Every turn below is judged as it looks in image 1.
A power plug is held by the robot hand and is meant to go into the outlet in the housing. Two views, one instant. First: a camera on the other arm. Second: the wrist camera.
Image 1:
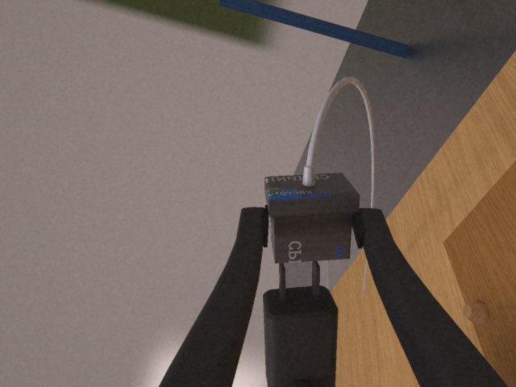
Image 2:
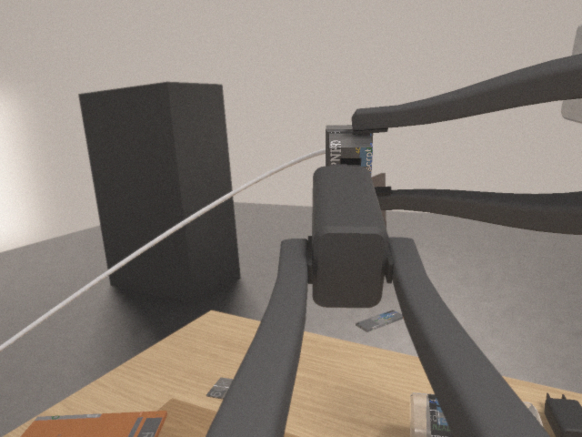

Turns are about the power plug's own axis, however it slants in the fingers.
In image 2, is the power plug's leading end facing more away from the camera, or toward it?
away
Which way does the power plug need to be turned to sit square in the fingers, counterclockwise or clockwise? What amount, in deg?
2 degrees clockwise
